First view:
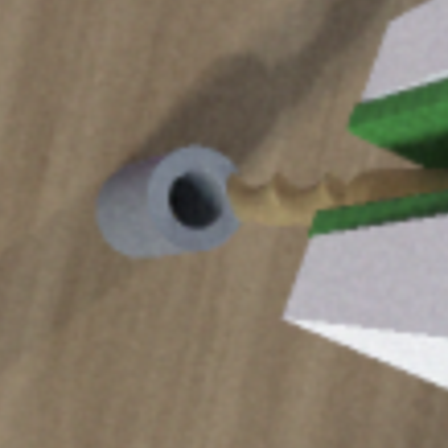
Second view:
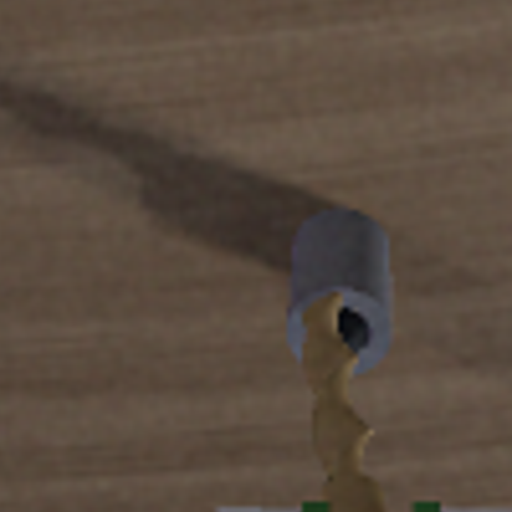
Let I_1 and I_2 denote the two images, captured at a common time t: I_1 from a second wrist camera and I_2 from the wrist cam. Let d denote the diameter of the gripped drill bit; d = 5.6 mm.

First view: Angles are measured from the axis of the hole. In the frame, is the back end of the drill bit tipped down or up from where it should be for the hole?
down

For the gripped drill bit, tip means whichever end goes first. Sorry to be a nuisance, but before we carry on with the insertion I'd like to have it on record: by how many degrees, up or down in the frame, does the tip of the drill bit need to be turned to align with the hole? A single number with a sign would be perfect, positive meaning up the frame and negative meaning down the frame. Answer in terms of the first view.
-4.1°

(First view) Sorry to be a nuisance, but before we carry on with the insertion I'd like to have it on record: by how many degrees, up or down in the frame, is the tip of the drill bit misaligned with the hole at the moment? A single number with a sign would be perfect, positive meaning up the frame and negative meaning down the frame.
+4.1°

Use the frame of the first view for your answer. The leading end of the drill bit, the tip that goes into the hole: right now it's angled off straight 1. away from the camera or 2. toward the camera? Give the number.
1

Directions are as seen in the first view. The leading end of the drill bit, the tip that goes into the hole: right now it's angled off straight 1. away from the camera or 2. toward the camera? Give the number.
1

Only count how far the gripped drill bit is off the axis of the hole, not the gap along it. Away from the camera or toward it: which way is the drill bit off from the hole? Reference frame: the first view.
away

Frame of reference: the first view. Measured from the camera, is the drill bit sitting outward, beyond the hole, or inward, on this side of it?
Outward
